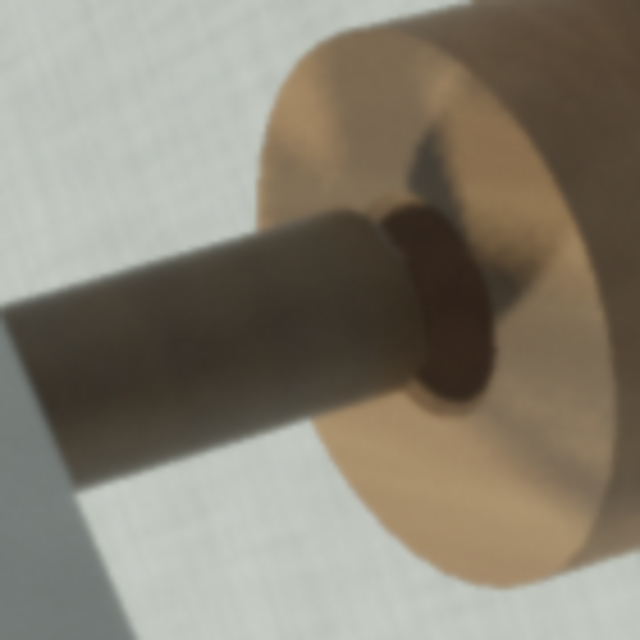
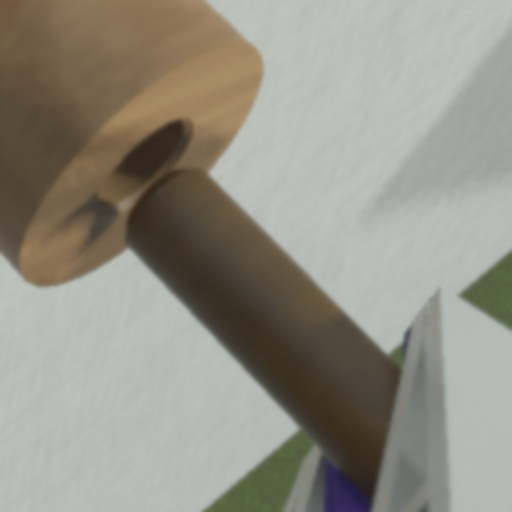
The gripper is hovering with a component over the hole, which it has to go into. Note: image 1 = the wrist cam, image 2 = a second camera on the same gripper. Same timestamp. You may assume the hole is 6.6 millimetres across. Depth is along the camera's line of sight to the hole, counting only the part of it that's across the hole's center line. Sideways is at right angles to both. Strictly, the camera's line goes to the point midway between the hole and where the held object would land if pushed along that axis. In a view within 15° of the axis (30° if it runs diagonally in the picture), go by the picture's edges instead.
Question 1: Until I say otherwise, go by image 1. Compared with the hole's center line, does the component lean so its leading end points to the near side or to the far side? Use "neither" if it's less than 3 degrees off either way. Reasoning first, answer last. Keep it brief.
If it were straight, the component would be seen about 56° from end-on
It's seen about 56° from end-on
Its rear end leans 56 - 56 = 0°
Answer: neither

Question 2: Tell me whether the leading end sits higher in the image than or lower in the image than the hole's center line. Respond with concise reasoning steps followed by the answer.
Leading end at (384, 294), hole at (422, 305)
Gap along the axis ≈ 1.7 mm
Pushed straight in, it lands at (425, 283)
Its miss has a component of 20.4 px toward the top of the picture
Scale that way ≈ 31.8 px/mm
Offset = 20.4 / 31.8 = 0.6 mm
Answer: Higher

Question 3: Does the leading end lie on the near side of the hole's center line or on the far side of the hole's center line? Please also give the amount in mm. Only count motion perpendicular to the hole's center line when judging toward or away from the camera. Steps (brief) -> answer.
Image 1: leading end at (384, 294), hole at (422, 305)
Image 2: leading end at (156, 198), hole at (145, 167)
Let g be the gap along the axis, d the offset away from image 1's camera, and s the offset downward in image 1
s ≈ -0.6 mm
In image 1 it looks 1.1 mm out along the axis: 0.83 g + 0.56 d = 1.1
In image 2 it looks -0.8 mm across the axis (right is positive): 0.86 d + 0.5 s = -0.8
Solving: g = 1.7 mm, d = -0.6 mm
Answer: 0.6 mm to the near side

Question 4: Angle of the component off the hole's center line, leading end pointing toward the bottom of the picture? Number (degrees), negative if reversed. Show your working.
Leading end at (384, 294)
10 mm back along its center line: (130, 371)
If it were straight, that would be at (125, 364)
The difference has a component of 7.9 px toward the bottom of the picture
At about 33.13 px/mm, that's 7.9 / 33.13 = 0.2 mm
Its rear end leans asin(0.2 / 10) = 1° that way, so its leading end points toward the top of the picture
Answer: -1
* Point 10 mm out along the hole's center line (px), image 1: (167, 374)
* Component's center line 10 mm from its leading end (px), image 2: (277, 322)
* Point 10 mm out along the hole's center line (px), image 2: (266, 291)
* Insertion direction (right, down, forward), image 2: [-0.67, -0.62, 0.40]
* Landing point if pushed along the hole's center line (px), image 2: (136, 178)
